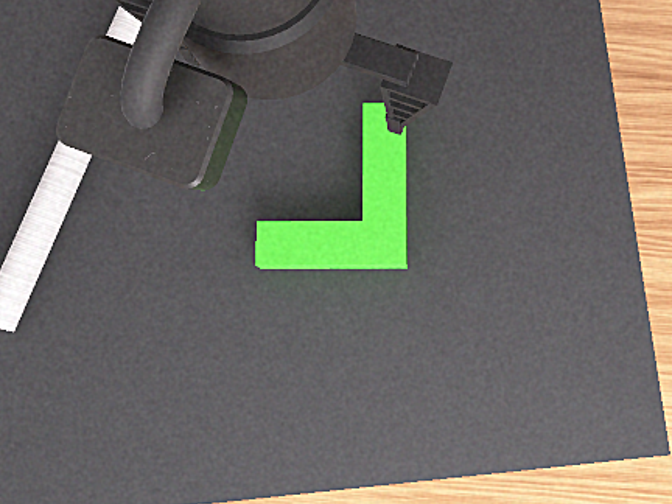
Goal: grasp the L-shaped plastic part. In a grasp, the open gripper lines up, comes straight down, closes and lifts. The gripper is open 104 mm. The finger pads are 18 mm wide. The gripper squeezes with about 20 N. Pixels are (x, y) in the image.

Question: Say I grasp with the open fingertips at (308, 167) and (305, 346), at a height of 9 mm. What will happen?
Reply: It's held firmly, and lifts cleanly.
